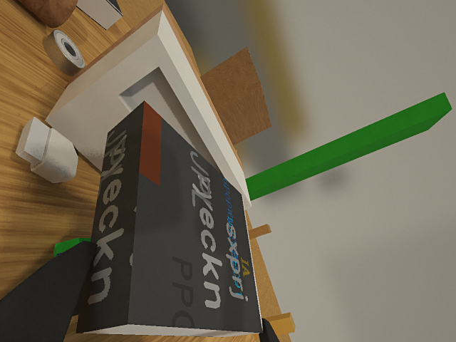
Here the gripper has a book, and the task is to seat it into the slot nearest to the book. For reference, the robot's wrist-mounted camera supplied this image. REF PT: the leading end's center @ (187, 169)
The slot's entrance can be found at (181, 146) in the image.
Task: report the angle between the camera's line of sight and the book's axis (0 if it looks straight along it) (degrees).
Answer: 48

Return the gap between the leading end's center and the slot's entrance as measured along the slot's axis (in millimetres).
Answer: 33

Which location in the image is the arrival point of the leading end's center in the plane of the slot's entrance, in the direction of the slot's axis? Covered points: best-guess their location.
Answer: (186, 135)

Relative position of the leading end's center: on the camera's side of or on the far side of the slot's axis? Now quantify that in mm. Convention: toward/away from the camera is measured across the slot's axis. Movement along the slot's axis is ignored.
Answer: 7 mm to the camera's side

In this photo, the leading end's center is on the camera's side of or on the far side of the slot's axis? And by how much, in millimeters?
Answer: 7 mm to the camera's side

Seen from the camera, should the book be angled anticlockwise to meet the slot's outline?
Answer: No

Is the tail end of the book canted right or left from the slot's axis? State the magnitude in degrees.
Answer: 1 deg right

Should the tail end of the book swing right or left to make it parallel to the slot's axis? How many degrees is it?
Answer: 1 deg left

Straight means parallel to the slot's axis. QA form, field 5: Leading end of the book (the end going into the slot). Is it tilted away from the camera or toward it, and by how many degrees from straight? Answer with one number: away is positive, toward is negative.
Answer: -11°

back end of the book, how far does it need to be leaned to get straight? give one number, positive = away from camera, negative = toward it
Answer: -11°

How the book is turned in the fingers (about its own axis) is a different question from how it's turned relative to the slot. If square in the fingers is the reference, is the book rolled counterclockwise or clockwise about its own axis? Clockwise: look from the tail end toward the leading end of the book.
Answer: clockwise
